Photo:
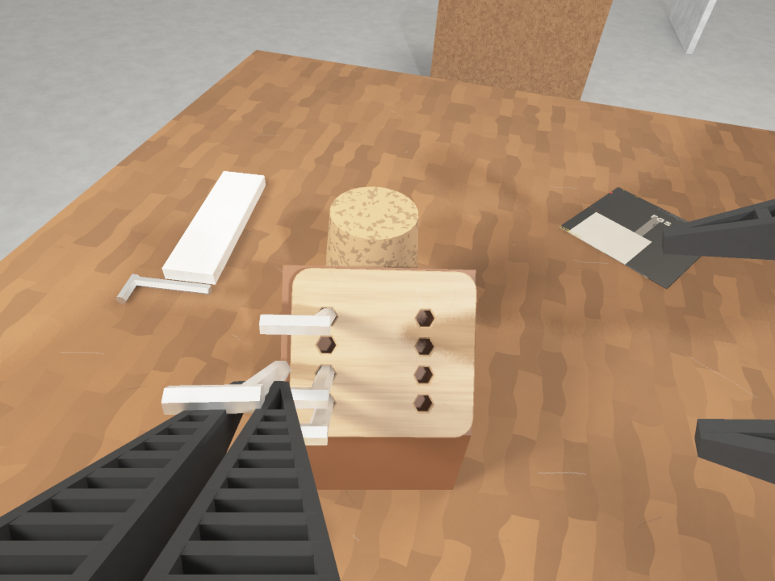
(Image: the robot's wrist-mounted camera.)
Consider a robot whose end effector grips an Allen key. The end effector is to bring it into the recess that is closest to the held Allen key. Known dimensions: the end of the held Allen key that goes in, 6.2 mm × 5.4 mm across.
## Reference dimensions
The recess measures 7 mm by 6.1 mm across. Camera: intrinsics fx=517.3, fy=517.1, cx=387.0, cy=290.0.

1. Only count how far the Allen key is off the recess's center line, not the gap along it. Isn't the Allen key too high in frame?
No
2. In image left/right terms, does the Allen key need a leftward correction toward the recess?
No
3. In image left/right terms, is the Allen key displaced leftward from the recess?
Yes
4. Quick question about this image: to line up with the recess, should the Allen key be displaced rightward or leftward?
It should be displaced rightward.
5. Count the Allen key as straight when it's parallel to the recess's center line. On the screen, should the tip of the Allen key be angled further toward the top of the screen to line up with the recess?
Yes
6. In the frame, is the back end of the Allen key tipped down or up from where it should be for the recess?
up
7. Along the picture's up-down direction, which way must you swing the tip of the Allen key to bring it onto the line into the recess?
Upward
